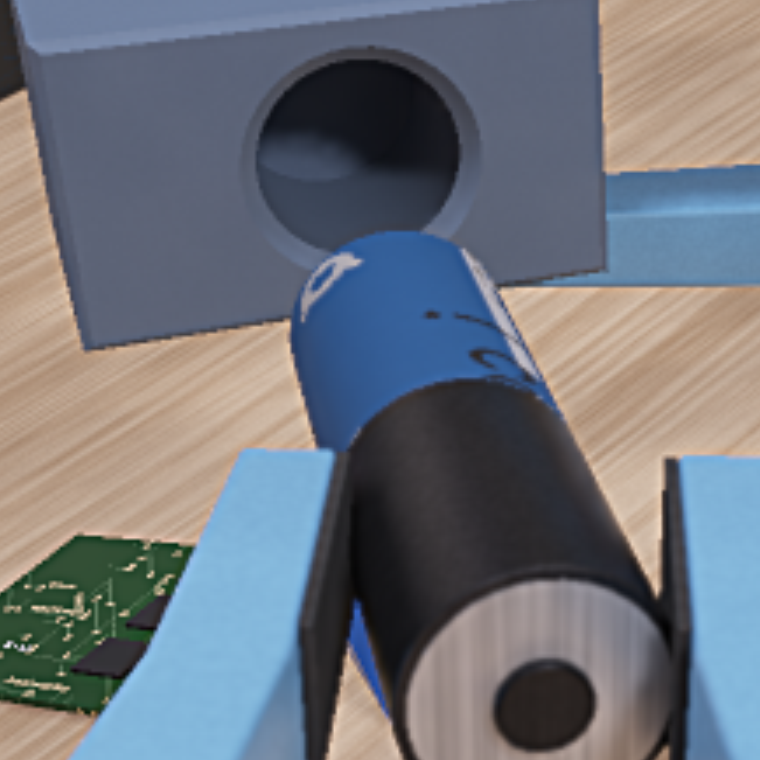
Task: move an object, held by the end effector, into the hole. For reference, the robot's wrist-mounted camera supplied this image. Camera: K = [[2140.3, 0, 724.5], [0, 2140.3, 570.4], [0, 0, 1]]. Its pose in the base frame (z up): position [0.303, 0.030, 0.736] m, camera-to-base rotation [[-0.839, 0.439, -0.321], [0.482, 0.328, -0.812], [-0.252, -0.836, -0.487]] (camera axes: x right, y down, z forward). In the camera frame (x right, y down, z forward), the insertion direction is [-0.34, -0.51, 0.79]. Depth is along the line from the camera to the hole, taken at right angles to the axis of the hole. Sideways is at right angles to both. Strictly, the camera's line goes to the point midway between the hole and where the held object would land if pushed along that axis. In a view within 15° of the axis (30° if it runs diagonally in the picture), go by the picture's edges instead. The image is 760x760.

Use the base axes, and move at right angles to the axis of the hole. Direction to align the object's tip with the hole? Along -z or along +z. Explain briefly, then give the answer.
Move right ≈ 5.1 mm, along [-0.97, 0.21, 0.15]
Move to the far side ≈ -5.4 mm, along [-0.17, -0.10, -0.98]
z: 5.1 × 0.15 + -5.4 × -0.98 = 6.1 mm
Answer: +z
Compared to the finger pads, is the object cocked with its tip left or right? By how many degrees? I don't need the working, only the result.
12° left
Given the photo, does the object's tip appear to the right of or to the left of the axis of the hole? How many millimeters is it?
5.1 mm left
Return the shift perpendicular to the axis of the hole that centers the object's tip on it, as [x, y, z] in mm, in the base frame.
[-3.9, 1.6, 6.1]
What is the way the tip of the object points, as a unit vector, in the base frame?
[-0.24, -0.97, 0.04]
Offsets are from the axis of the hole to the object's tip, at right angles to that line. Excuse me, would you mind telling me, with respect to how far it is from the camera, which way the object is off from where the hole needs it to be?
Too far from the camera
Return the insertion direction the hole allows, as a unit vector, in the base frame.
[-0.19, -0.97, 0.13]
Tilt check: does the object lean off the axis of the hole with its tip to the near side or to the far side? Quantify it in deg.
5° to the far side
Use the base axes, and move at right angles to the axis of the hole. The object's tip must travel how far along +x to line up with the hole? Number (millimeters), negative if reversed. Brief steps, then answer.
Move right ≈ 5.1 mm, along [-0.97, 0.21, 0.15]
Move to the far side ≈ -5.4 mm, along [-0.17, -0.10, -0.98]
x: 5.1 × -0.97 + -5.4 × -0.17 = -4.0 mm
Answer: -4.0
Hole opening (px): [363, 165]
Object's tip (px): [398, 332]
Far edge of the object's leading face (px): [445, 418]
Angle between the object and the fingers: 13°
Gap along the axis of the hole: 25.9 mm
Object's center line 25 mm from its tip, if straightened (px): [461, 452]
